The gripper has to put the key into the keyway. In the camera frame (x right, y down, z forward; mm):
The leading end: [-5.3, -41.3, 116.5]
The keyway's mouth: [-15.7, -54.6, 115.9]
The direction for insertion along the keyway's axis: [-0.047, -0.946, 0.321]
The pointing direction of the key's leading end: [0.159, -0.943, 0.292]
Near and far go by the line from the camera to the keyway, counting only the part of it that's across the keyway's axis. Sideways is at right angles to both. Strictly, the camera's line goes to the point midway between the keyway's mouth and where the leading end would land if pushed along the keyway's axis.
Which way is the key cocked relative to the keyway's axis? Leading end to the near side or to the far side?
Near side
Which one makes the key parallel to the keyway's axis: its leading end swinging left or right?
Left
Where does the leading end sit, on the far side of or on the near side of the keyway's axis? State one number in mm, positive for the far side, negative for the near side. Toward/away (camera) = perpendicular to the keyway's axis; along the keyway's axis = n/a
4.2
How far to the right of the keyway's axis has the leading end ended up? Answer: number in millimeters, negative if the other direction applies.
10.1
